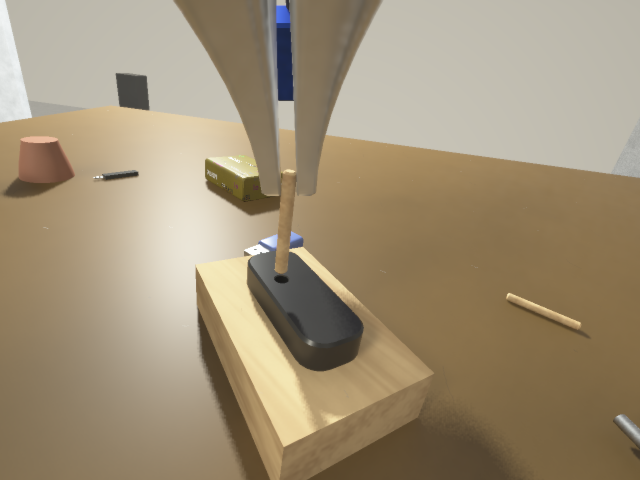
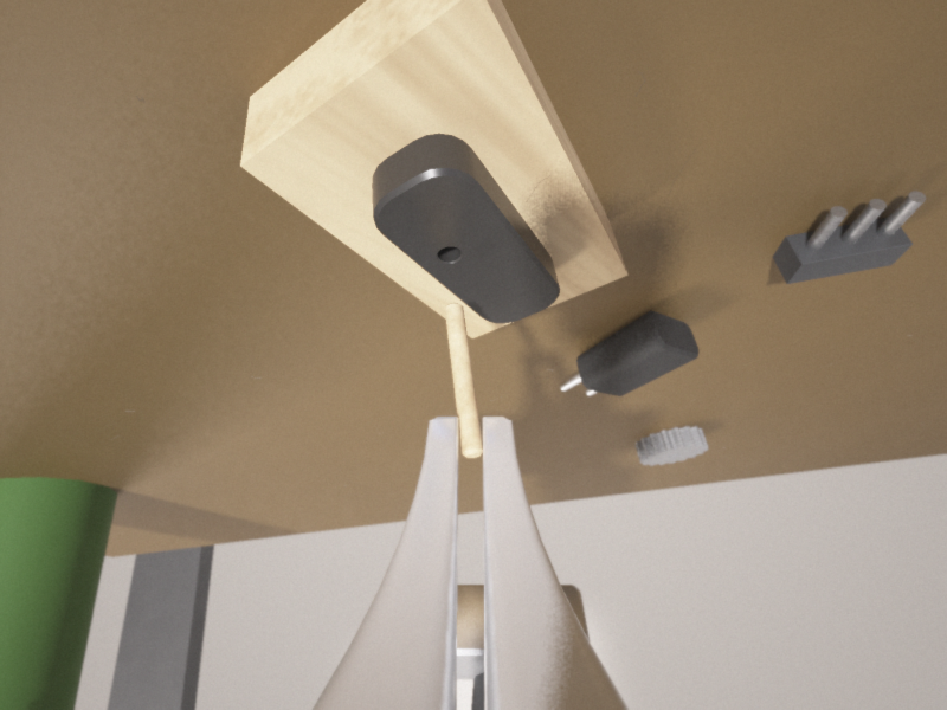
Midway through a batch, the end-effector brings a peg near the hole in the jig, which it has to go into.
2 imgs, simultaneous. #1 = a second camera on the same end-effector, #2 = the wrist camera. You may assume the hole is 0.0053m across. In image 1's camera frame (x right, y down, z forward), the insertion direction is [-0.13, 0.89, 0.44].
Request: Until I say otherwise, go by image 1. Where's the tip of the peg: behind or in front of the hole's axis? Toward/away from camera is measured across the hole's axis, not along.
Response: in front
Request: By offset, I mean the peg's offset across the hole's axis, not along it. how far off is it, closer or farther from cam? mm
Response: closer, 8.1 mm
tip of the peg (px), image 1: (280, 271)
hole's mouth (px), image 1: (281, 278)
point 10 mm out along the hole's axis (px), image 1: (283, 256)
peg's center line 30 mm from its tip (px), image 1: (288, 190)
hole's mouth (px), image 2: (449, 255)
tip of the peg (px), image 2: (453, 306)
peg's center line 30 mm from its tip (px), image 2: (469, 426)
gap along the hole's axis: 8.4 mm
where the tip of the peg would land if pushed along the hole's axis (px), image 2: (450, 277)
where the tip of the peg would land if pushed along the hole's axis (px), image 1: (279, 291)
